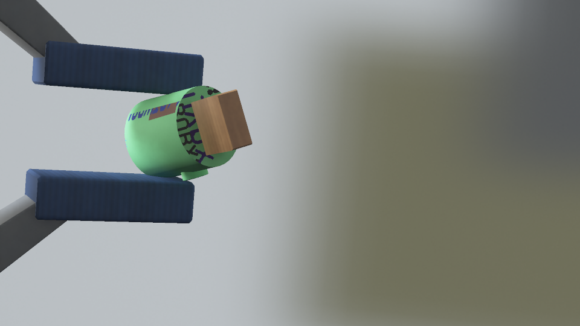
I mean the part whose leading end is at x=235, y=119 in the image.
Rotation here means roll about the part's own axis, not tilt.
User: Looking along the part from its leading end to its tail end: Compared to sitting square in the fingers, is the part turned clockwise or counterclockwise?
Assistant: counterclockwise
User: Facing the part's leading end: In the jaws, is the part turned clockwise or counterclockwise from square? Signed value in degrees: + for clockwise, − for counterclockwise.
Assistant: -18
